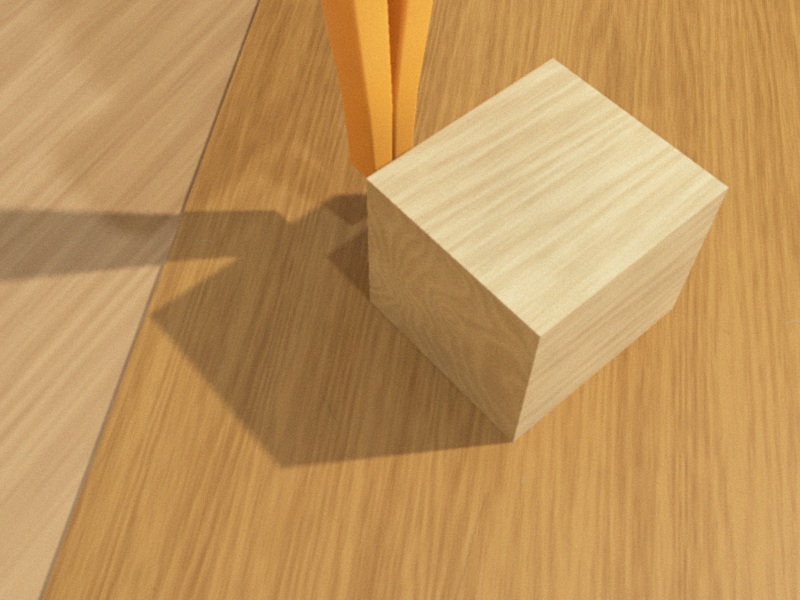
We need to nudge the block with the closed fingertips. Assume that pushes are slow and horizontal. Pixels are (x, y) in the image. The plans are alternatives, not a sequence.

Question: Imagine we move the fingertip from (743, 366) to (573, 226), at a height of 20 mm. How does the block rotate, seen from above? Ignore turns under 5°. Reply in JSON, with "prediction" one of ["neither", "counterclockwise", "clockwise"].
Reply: {"prediction": "counterclockwise"}

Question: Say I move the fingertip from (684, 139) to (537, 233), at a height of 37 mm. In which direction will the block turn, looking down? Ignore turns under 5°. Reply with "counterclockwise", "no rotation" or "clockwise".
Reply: no rotation

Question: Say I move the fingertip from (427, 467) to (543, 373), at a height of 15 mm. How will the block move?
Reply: It slides, and turns counterclockwise by about 20° (seen from above).

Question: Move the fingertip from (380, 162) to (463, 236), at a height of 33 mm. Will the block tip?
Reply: No.

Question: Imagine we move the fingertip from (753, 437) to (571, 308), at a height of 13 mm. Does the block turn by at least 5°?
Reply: No

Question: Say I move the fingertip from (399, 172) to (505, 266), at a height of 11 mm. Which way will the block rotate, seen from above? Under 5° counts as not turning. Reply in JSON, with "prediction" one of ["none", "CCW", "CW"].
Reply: {"prediction": "none"}

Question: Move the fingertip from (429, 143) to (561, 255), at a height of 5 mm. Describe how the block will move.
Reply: It slides, and turns clockwise by about 20° (seen from above).

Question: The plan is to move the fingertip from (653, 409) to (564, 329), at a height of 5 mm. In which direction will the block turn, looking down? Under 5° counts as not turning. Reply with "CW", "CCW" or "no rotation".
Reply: no rotation

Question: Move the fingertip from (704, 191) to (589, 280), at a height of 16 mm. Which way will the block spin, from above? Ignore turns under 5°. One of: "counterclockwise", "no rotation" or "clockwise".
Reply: clockwise

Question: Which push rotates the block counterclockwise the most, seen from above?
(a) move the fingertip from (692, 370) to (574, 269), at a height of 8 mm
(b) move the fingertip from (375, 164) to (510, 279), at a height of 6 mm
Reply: (a)
